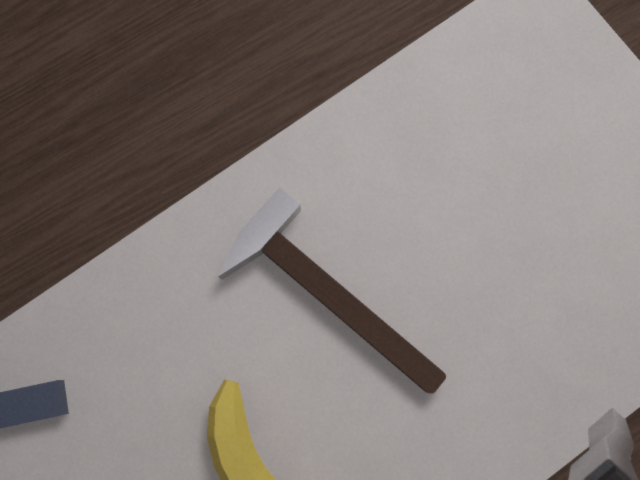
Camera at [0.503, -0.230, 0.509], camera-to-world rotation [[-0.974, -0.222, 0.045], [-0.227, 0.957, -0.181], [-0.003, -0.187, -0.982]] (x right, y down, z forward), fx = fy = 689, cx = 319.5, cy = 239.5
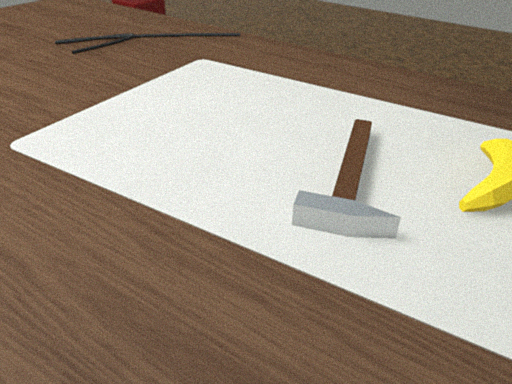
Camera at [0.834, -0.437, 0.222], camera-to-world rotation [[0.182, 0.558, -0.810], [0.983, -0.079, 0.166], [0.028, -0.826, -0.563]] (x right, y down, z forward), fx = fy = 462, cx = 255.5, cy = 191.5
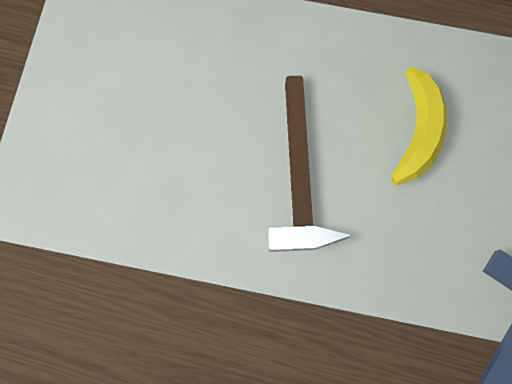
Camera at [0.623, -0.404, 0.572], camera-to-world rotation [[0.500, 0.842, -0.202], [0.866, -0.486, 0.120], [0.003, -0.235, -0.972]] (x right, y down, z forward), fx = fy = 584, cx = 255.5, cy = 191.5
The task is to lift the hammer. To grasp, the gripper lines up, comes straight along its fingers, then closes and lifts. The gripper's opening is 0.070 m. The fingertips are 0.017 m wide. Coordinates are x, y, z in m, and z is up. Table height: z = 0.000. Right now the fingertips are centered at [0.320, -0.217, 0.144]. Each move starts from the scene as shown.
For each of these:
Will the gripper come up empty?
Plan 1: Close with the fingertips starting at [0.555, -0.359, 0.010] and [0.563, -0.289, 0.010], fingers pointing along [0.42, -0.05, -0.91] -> No.
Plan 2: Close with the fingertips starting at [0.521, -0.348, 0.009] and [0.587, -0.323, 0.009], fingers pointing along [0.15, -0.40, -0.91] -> Yes.
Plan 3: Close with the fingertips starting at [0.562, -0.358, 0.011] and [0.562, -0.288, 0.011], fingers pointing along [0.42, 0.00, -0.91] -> No.
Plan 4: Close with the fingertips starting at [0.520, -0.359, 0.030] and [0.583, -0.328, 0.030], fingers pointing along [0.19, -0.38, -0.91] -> Yes.
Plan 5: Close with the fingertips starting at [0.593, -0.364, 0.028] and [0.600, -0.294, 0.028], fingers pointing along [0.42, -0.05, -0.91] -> Yes.
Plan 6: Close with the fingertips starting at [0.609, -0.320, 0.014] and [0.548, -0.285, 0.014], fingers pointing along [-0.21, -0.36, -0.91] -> No.
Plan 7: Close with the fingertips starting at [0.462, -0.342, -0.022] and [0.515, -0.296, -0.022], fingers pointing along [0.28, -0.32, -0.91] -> Yes.
